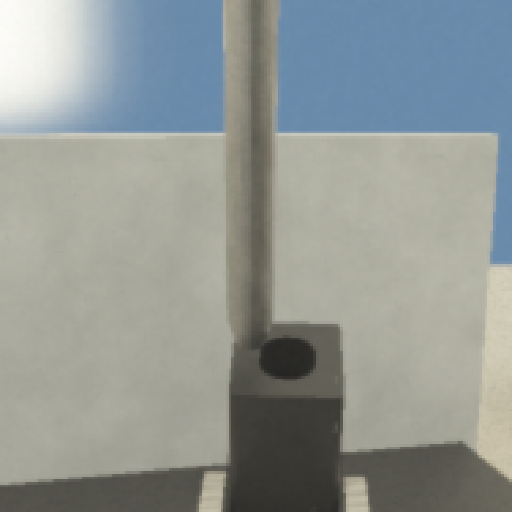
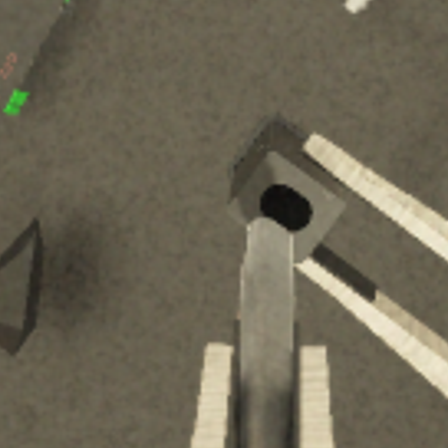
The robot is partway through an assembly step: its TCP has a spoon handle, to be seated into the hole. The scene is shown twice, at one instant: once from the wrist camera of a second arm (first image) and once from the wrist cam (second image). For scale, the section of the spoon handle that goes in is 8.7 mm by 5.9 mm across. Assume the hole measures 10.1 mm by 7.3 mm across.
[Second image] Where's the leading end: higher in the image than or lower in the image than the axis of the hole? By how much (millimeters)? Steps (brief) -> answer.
Leading end at (270, 233), hole at (286, 208)
Gap along the axis ≈ 2.8 mm
Pushed straight in, it lands at (270, 229)
Its miss has a component of 21.2 px toward the bottom of the picture
Scale that way ≈ 5.4 px/mm
Offset = 21.2 / 5.4 = 3.9 mm
Answer: 3.9 mm lower

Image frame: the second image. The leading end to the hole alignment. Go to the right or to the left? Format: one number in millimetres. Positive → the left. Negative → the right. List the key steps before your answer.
Leading end at (270, 233), hole at (286, 208)
Gap along the axis ≈ 2.8 mm
Pushed straight in, it lands at (270, 229)
Its miss has a component of 15.9 px to the left
Scale that way ≈ 5.52 px/mm
Offset = 15.9 / 5.52 = 2.9 mm
Answer: -2.9

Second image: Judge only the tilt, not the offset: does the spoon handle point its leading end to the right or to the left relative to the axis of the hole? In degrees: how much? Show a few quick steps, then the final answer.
Leading end at (270, 233)
50 mm back along its center line: (267, 315)
If it were straight, that would be at (267, 315)
The difference has a component of 0.0 px to the right
At about 7.08 px/mm, that's 0.0 / 7.08 = 0.0 mm
Its tail end leans asin(0.0 / 50) = 0° that way
Answer: 0°

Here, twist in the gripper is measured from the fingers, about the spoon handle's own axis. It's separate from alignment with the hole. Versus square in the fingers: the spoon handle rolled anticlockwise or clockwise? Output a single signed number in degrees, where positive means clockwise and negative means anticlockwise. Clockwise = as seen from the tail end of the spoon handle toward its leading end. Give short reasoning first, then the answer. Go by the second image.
Across its leading end, its midline runs from (257, 225) to (282, 240)
Square in the fingers, that would run from (255, 232) to (284, 233)
So it's rolled about 31° clockwise
Answer: 31
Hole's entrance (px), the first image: (287, 357)
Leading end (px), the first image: (250, 338)
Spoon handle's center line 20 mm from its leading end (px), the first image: (250, 197)
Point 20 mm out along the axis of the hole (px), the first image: (290, 219)
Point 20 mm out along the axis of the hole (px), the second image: (286, 233)
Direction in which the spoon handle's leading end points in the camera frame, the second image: [-0.03, -0.15, 0.99]
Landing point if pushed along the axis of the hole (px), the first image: (250, 356)

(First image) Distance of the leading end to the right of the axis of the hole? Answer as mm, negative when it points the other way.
-4.9

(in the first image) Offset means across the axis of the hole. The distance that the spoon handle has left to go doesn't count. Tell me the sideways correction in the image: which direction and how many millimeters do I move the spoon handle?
Right, 4.9 mm
